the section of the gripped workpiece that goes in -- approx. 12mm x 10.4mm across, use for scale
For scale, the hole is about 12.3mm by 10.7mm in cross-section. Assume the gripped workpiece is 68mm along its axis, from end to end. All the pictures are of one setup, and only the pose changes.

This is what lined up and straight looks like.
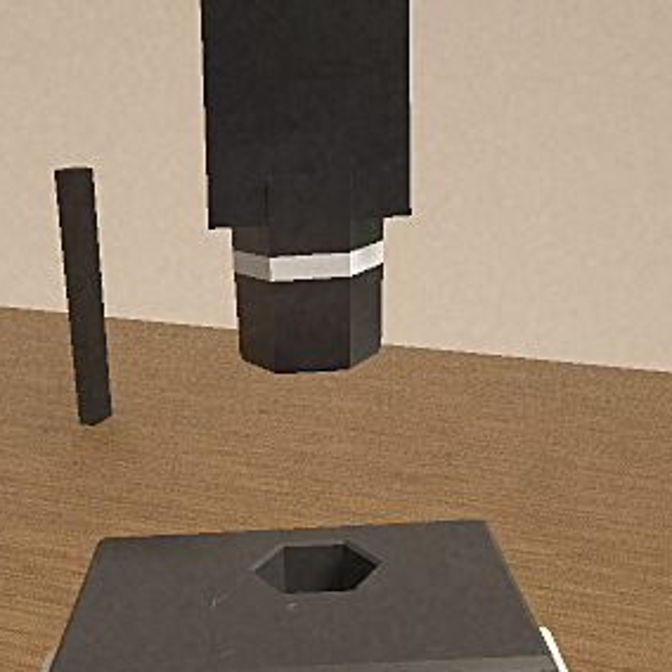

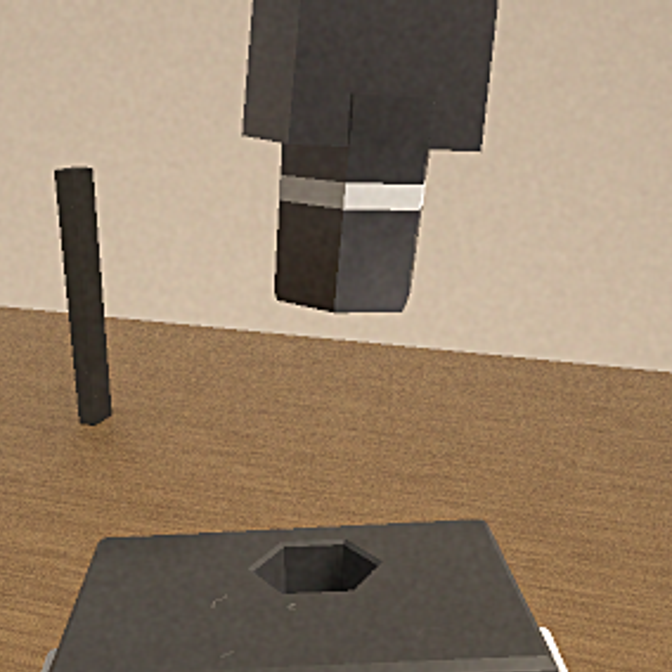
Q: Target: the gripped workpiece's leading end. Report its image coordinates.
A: [343, 299]

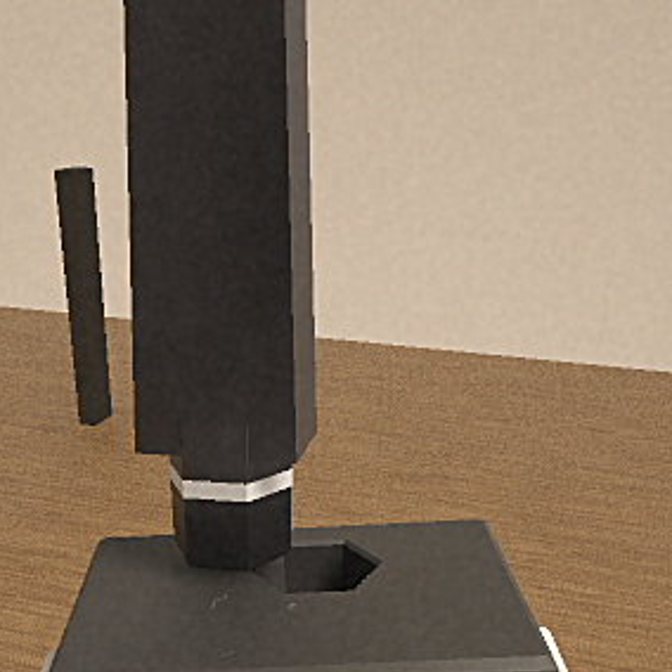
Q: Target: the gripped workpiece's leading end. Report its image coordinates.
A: [231, 549]

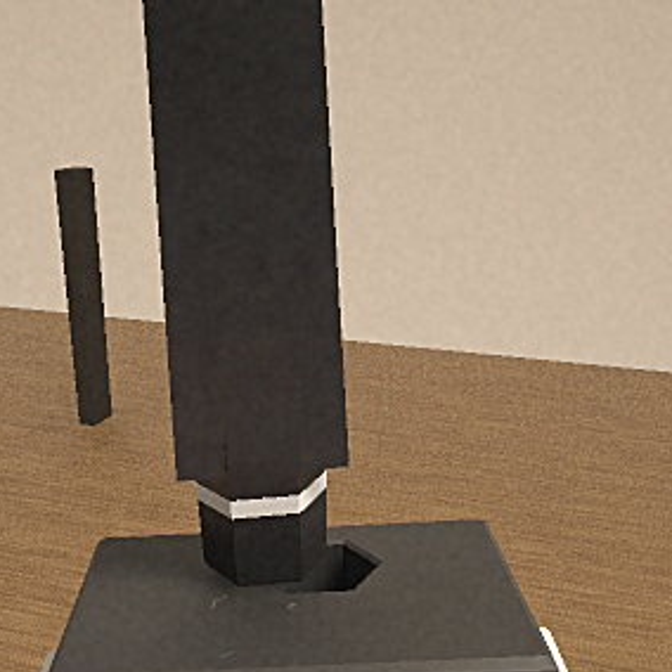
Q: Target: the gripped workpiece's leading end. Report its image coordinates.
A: [266, 560]

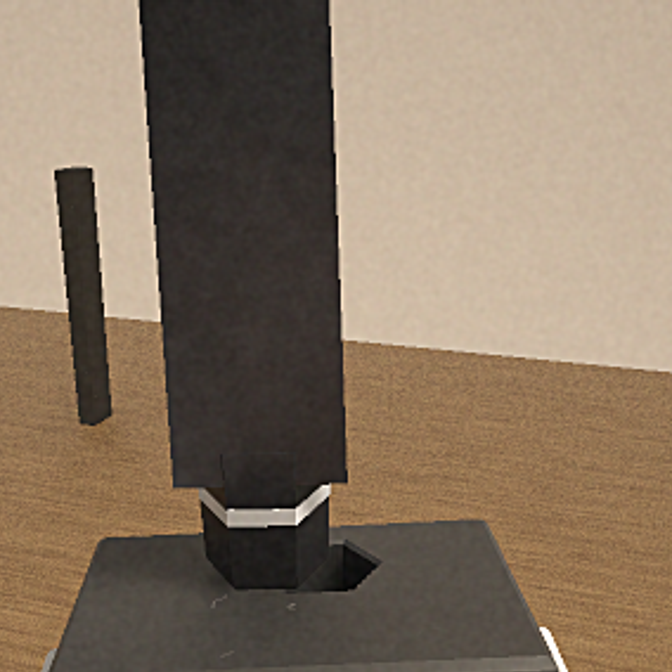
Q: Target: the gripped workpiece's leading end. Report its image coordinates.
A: [267, 560]

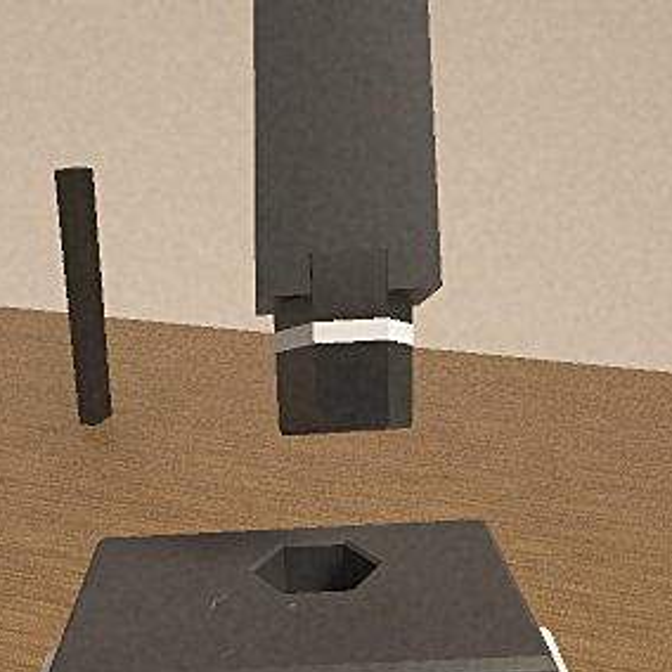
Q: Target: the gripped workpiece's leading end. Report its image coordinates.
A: [346, 431]

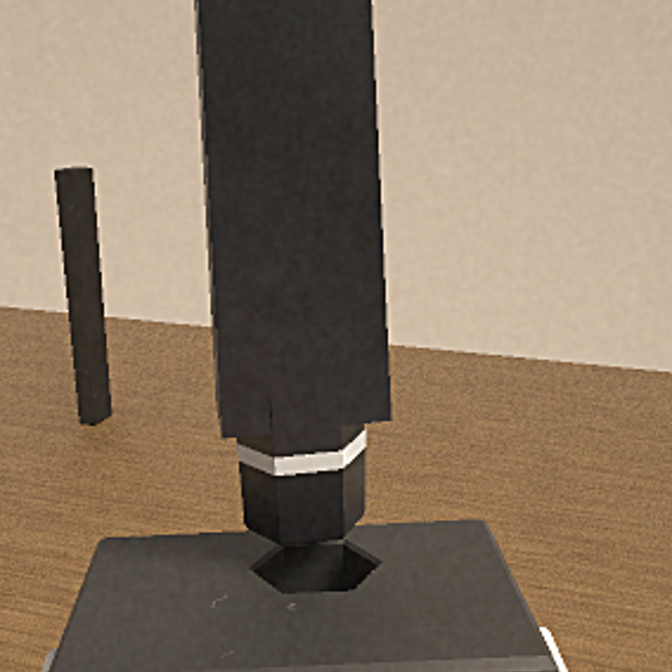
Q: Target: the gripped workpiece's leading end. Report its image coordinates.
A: [305, 522]

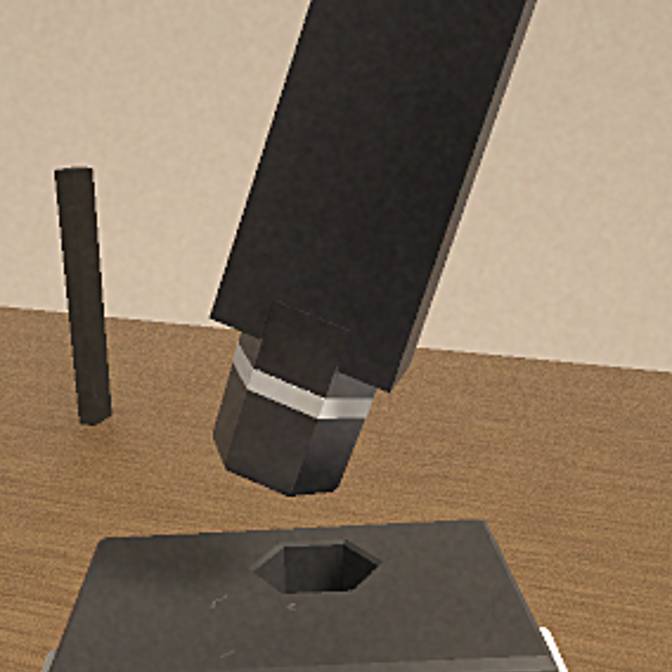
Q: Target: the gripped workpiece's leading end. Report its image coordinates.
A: [273, 466]
